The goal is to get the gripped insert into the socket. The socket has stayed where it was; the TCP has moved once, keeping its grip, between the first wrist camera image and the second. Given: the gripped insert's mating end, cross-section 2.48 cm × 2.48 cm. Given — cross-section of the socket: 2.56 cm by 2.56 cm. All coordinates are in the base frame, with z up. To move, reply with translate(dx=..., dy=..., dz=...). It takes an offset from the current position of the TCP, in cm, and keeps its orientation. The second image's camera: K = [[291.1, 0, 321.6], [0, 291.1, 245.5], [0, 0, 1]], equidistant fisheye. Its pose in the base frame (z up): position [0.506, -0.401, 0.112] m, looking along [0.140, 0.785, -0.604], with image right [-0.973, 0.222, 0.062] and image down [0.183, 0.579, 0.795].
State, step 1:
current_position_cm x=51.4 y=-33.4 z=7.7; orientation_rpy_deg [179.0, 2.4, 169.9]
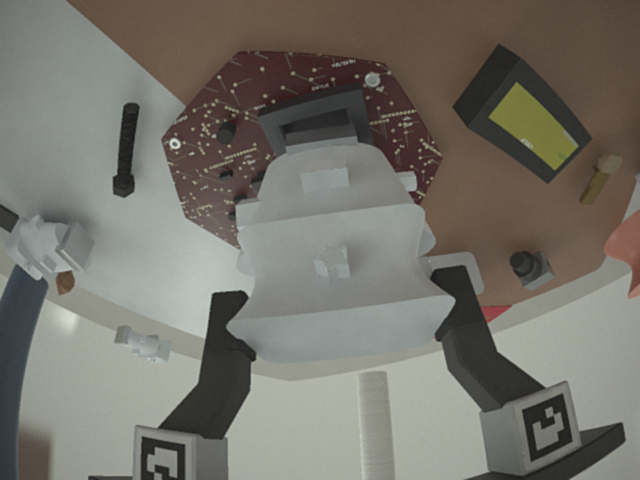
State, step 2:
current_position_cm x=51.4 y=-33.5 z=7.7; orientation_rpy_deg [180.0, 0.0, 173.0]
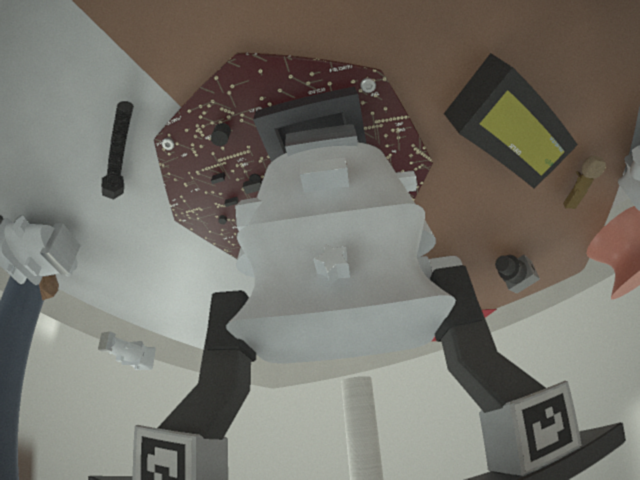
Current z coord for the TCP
7.7 cm

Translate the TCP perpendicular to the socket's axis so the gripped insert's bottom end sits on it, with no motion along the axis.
translate(dx=0.3, dy=0.0, dz=0.0)
